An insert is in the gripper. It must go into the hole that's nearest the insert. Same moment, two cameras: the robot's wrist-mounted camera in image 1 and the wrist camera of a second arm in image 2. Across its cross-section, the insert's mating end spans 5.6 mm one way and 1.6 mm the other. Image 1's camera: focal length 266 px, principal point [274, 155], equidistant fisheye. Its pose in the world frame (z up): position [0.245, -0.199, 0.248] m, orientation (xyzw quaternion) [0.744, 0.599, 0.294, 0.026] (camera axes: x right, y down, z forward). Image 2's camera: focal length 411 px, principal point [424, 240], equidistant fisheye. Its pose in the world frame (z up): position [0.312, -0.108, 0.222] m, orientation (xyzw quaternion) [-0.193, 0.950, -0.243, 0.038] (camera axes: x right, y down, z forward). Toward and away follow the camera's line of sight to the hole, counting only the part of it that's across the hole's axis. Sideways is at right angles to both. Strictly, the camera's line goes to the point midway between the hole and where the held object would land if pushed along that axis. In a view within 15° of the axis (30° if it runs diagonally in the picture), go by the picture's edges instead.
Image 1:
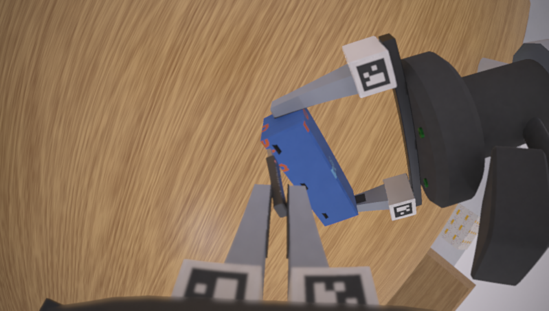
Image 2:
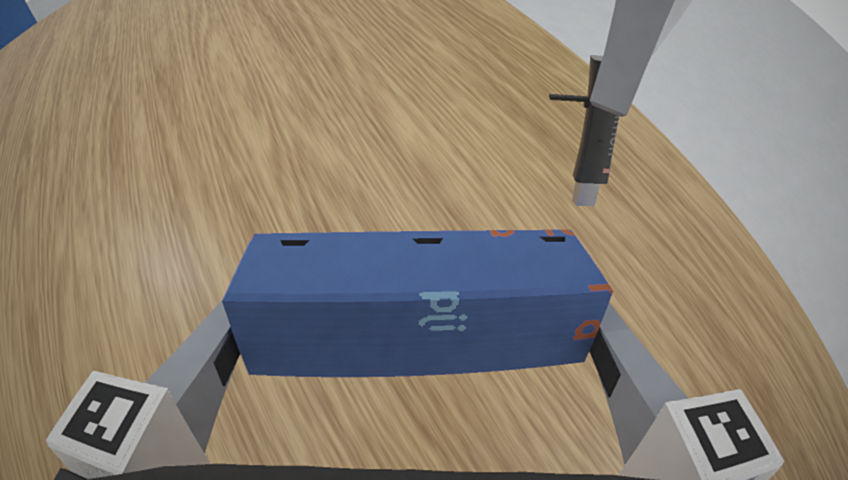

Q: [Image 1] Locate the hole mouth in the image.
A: [277, 149]

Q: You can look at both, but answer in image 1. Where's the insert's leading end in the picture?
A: [270, 152]

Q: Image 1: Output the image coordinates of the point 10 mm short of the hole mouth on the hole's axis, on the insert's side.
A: [276, 163]

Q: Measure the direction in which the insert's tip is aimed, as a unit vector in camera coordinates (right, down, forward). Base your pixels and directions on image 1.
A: [-0.12, -0.62, 0.77]

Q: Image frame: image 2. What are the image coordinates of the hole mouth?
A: [554, 239]

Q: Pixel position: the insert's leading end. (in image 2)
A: [584, 204]

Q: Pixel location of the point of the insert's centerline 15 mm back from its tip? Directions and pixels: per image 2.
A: [597, 141]

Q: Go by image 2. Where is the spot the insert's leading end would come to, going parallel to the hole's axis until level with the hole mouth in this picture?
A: [575, 239]

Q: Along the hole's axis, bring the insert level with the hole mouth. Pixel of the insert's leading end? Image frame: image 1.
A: [271, 140]

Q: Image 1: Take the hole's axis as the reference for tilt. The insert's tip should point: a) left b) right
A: b

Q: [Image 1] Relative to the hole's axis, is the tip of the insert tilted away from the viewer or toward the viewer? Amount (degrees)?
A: Toward, 0.1 degrees

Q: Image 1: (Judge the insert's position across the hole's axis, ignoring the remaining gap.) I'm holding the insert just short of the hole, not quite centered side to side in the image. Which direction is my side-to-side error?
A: Leftward.

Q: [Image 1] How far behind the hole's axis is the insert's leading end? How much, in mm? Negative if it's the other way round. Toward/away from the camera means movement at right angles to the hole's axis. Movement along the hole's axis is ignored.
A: -4.6

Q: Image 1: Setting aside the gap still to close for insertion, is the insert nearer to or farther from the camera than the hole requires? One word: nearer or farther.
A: nearer

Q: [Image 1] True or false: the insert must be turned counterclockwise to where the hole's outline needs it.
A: True

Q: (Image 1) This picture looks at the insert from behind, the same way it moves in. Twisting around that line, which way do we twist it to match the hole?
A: Counterclockwise.
